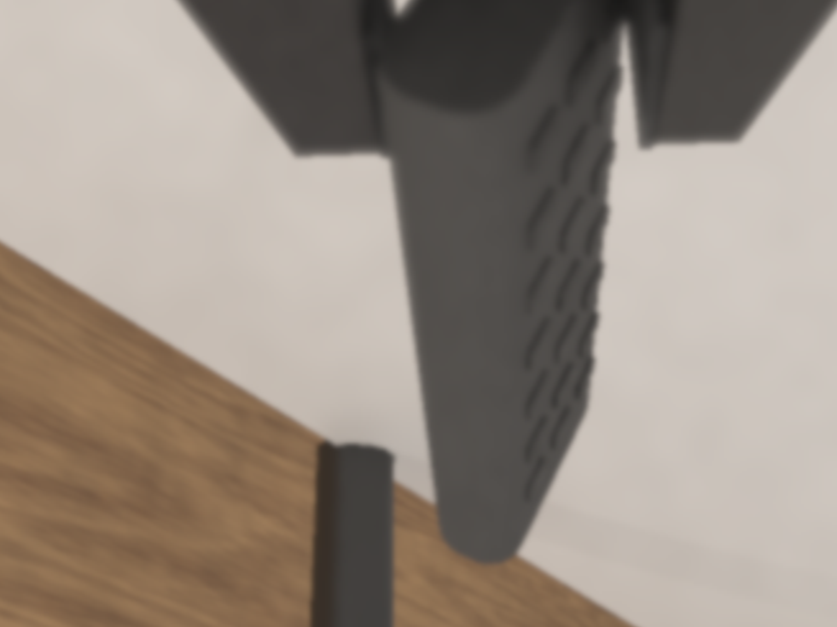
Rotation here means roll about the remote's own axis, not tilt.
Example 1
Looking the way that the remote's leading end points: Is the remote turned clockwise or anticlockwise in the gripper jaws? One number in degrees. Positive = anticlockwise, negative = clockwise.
-27
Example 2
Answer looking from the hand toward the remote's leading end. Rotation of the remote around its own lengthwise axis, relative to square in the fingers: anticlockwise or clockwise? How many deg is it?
Clockwise, 27 deg
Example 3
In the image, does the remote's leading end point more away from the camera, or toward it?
Away
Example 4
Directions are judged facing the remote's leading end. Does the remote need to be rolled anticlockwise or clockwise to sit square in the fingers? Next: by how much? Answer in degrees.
Clockwise, 27 deg
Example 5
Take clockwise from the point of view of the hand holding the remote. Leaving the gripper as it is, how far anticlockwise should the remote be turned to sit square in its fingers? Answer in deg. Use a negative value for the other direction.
+27
